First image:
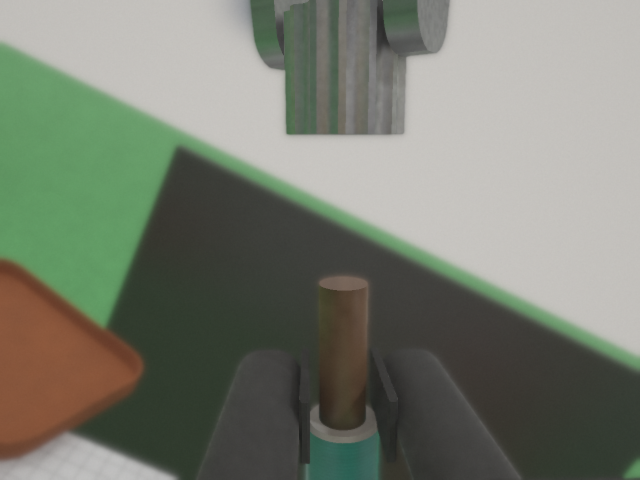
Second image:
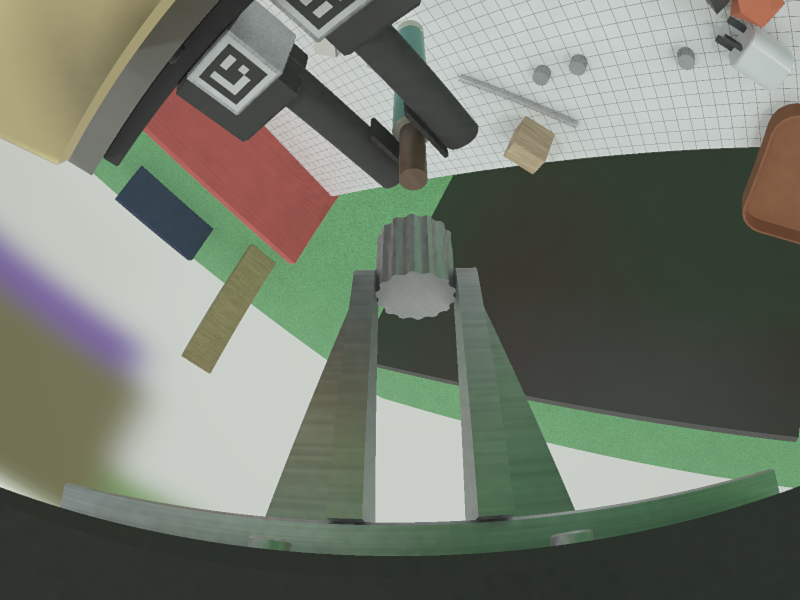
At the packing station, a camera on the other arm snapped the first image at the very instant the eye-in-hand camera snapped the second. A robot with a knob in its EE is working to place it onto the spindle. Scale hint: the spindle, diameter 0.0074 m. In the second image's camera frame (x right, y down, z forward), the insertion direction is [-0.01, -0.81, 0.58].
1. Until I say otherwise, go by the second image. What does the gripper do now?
It's lined up and straight, so slide it straight on.
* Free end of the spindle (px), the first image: (343, 282)
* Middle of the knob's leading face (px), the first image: (344, 134)
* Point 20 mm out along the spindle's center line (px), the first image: (344, 145)
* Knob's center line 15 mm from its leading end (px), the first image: (345, 19)
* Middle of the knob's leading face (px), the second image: (414, 240)
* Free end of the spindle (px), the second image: (413, 179)
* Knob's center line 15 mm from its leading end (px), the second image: (415, 294)
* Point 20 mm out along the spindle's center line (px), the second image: (414, 235)
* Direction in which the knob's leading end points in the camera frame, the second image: [-0.01, -0.81, 0.58]
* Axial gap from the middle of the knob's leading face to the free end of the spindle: 21 mm
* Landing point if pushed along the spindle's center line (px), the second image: (413, 179)
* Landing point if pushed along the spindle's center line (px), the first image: (343, 282)

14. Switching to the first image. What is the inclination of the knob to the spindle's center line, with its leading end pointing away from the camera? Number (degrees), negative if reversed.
0
